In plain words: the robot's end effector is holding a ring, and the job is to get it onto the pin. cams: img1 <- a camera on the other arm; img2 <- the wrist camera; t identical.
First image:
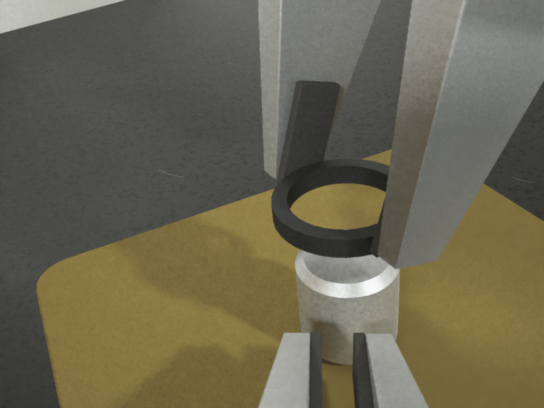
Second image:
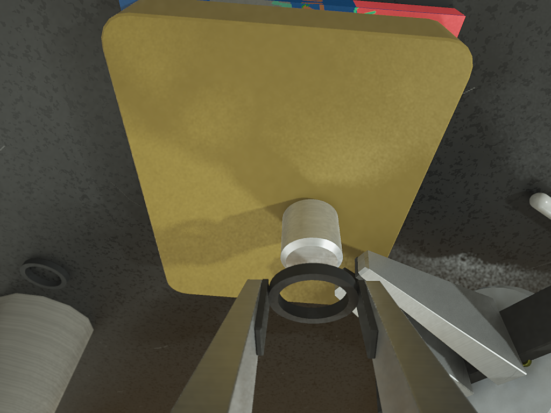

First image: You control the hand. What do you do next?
It's lined up and straight, so guide it straight on.
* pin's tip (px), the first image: (346, 254)
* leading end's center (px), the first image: (344, 213)
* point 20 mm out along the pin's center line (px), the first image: (344, 178)
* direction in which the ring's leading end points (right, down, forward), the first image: [0.09, 0.83, 0.55]
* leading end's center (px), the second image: (312, 289)
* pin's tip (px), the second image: (311, 262)
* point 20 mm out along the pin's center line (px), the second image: (313, 311)
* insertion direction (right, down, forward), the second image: [0.05, -0.68, 0.73]
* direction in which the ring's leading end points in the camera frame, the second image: [0.05, -0.68, 0.74]
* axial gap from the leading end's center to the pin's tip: 11.4 mm
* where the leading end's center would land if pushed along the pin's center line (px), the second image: (311, 263)
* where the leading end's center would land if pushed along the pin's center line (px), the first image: (345, 255)
